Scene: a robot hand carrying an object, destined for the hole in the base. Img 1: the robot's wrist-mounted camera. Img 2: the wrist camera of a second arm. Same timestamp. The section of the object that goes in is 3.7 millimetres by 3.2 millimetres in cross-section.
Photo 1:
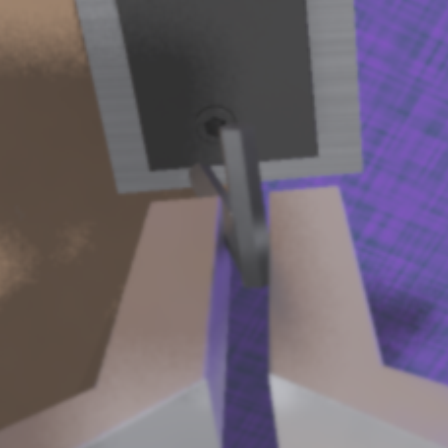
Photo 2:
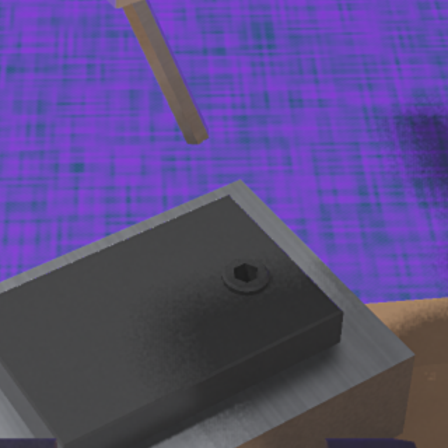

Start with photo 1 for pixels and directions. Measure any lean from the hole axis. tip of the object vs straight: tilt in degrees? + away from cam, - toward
+19°

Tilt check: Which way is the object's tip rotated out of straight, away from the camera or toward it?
The tip is rotated 19° away from the camera.

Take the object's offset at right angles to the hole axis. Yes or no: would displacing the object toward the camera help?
No

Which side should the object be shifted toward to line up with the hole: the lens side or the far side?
the far side

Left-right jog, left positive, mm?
-1.7 mm

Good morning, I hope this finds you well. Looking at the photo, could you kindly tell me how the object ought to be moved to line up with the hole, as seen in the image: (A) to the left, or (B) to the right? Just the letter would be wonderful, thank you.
B

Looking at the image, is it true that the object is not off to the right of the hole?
Yes

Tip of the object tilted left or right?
Left

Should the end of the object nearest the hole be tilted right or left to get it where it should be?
right
